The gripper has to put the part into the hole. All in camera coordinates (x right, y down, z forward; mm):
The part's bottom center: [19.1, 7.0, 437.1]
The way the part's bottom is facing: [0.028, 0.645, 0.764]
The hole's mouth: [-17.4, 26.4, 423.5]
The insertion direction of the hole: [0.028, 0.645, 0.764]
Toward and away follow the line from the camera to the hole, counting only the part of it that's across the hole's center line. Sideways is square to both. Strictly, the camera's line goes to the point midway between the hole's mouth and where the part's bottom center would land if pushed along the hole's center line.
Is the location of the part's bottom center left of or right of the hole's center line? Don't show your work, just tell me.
right
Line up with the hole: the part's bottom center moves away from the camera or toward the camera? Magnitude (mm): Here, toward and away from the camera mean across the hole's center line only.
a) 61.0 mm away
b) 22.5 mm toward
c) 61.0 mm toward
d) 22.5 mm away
b
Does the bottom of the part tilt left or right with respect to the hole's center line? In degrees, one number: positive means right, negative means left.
0.0
